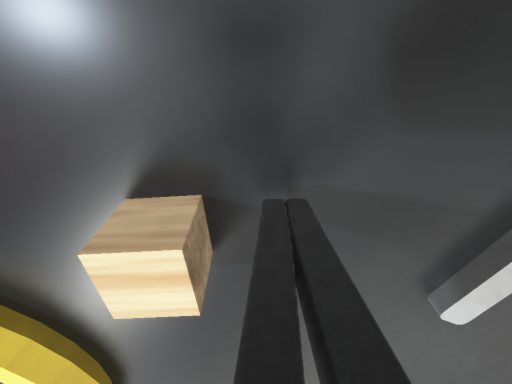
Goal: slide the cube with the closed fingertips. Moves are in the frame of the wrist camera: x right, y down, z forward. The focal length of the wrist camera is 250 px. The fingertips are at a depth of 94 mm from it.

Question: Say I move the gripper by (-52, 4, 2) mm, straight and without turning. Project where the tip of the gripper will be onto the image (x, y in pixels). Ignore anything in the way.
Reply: (148, 225)

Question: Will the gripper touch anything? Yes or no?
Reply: Yes

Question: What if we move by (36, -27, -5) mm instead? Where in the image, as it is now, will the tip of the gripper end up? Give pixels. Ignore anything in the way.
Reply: (387, 142)

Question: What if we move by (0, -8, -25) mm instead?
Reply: (294, 194)
